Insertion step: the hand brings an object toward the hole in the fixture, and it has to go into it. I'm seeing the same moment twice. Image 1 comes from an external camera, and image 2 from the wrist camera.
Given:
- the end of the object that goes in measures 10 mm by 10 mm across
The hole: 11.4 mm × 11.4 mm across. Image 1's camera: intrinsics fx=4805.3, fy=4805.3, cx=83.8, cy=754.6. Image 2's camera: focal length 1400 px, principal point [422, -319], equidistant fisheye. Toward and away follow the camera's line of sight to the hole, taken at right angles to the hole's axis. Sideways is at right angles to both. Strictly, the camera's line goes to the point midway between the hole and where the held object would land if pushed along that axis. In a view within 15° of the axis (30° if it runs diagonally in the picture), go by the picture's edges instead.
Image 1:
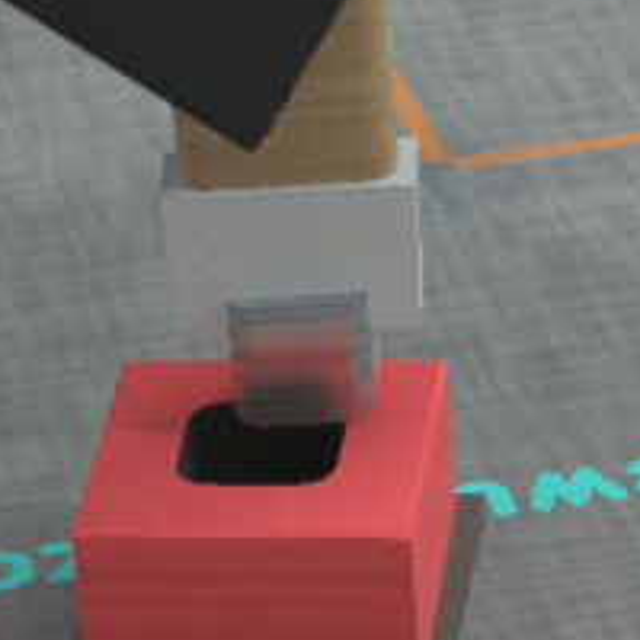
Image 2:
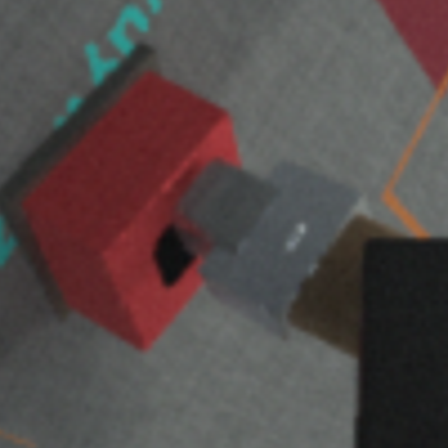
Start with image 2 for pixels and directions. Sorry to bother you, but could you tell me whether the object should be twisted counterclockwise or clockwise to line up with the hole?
Clockwise

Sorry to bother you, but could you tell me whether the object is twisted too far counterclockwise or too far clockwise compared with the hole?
Counterclockwise

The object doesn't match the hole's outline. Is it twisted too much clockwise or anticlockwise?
anticlockwise

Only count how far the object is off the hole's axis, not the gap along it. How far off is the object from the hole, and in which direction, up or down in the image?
4.4 mm up

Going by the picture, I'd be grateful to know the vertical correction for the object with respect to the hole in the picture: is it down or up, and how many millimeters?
Down, 4.4 mm

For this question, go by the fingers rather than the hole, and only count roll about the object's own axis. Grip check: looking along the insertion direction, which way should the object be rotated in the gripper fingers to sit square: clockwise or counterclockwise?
Clockwise

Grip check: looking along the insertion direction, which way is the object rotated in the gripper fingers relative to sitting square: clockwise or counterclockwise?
Counterclockwise

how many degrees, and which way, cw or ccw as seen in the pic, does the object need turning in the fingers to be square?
16° cw

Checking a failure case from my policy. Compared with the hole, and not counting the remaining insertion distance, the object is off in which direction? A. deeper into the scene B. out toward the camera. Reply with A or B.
B
